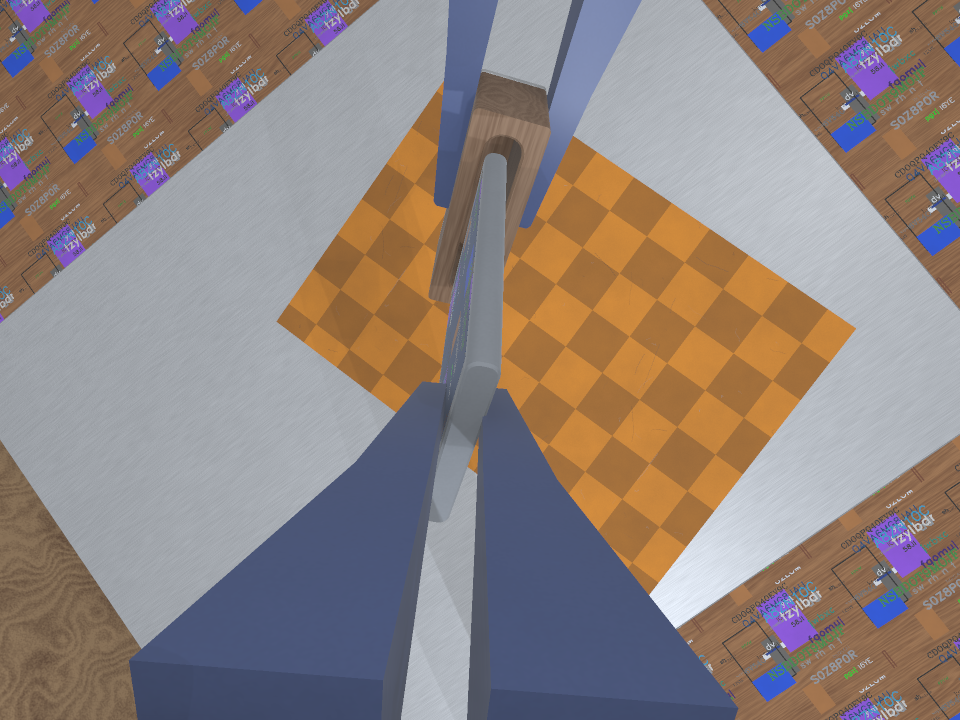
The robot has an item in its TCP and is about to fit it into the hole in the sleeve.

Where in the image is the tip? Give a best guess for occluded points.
(476, 232)
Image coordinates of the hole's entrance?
(482, 223)
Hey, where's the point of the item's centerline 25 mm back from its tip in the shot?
(473, 270)
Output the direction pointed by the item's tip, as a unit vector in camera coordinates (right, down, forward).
[0.05, -0.68, 0.73]
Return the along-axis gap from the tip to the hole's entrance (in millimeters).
8
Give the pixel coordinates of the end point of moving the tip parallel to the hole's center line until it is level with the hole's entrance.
(477, 222)
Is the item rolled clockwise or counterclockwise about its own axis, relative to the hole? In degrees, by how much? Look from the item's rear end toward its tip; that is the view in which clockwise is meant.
1° counterclockwise
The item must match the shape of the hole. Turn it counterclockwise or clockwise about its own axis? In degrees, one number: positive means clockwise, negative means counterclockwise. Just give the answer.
+1
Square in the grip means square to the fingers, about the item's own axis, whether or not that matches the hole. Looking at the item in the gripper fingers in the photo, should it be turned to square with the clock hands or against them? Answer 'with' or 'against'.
against
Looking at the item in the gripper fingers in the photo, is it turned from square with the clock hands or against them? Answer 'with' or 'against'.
with
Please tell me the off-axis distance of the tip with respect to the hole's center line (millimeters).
2
